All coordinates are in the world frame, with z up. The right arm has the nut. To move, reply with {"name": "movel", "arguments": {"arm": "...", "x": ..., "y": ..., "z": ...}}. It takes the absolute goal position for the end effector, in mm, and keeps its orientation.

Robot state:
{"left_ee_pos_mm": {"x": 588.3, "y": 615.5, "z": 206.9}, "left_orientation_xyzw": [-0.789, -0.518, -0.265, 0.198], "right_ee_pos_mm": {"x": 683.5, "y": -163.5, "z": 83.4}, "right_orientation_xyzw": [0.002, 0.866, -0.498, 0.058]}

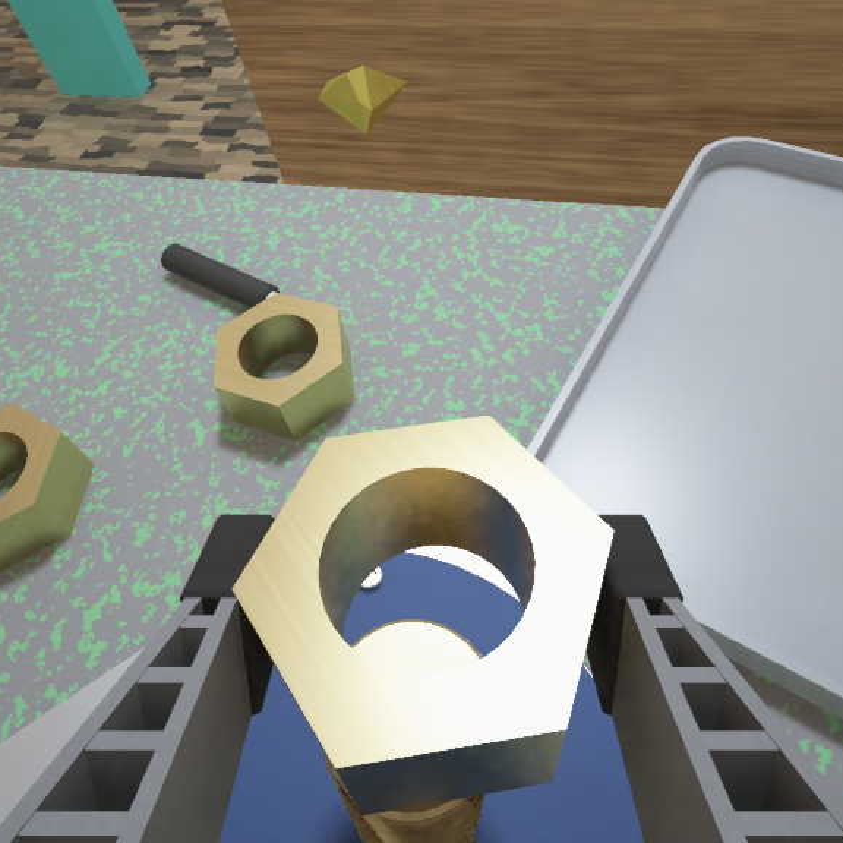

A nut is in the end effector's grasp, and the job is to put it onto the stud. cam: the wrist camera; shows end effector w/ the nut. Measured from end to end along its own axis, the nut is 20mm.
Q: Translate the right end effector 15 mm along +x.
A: {"name": "movel", "arguments": {"arm": "right", "x": 698.5, "y": -163.5, "z": 83.4}}
